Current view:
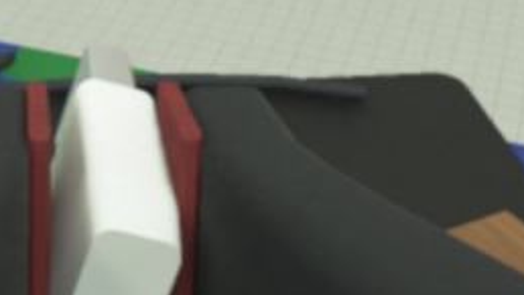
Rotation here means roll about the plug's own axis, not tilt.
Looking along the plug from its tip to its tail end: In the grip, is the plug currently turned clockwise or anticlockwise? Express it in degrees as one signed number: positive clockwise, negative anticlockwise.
-16

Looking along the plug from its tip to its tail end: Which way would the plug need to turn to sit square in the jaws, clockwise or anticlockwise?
clockwise

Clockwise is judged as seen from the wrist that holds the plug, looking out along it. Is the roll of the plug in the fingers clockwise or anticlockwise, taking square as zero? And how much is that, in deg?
clockwise, 16°

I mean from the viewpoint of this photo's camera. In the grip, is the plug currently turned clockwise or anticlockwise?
clockwise
